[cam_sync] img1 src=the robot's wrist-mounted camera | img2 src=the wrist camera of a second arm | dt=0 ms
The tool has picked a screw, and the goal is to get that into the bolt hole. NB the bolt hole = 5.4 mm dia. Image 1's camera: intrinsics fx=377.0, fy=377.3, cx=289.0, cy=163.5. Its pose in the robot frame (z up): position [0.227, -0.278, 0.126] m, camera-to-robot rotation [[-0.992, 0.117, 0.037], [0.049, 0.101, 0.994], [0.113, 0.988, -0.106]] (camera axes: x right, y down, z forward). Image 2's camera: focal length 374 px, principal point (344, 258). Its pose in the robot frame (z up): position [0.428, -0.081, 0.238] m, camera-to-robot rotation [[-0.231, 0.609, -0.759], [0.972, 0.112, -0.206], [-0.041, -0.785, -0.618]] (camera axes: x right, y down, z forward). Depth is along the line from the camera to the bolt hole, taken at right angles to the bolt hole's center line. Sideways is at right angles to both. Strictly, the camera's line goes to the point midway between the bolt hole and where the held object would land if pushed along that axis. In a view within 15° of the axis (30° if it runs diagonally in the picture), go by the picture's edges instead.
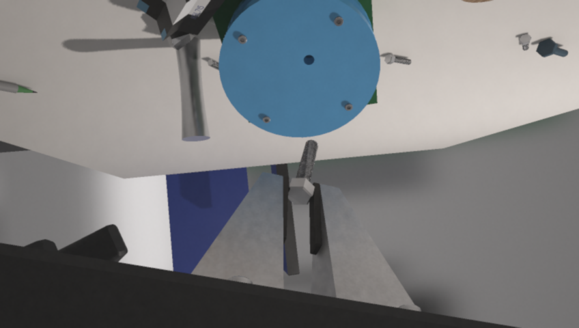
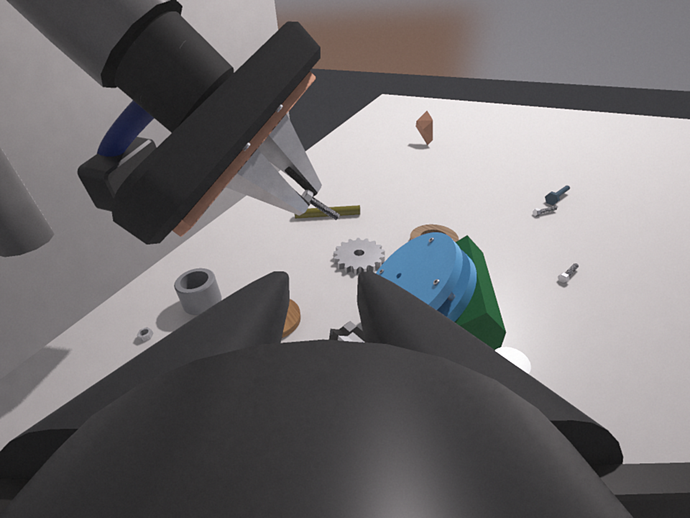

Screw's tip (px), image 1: (311, 144)
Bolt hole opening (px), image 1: (308, 59)
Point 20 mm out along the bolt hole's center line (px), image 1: (309, 80)
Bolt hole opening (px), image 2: (398, 275)
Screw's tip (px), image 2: (337, 217)
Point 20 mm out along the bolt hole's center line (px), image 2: (380, 259)
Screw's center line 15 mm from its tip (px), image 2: (319, 205)
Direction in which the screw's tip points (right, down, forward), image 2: [0.76, 0.46, 0.46]
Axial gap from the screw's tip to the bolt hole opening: 6.48 cm
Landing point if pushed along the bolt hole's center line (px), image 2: (399, 274)
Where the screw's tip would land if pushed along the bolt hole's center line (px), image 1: (310, 61)
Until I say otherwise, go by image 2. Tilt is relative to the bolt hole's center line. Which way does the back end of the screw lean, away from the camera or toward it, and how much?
Toward the camera, 5.6 degrees.
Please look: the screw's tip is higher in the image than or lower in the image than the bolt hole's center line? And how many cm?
0.08 cm higher
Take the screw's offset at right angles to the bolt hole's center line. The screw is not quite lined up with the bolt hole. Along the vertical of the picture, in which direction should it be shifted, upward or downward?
Downward
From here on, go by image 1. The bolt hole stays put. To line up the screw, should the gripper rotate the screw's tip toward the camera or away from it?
Rotate the tip 3.6° toward the camera.
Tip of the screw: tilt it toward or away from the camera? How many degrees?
Toward, 3.6°
